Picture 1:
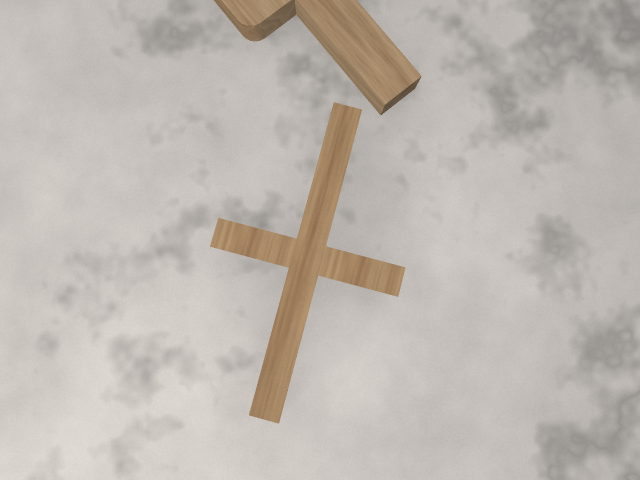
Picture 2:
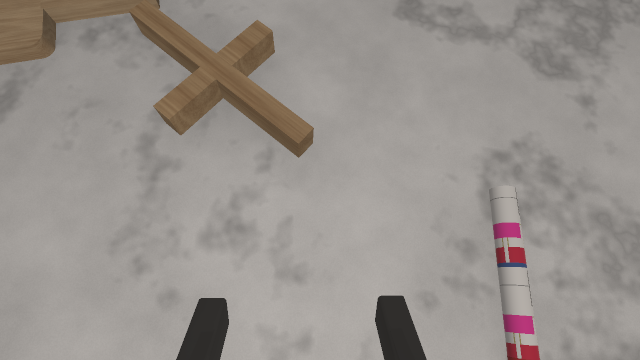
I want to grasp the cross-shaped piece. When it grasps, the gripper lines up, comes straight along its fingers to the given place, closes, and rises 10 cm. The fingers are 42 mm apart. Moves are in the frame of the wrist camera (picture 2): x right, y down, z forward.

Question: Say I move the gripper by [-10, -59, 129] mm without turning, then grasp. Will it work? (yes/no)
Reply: no

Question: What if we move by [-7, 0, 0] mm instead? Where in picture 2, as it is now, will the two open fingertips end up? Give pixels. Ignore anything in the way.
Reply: [204, 310] and [352, 308]
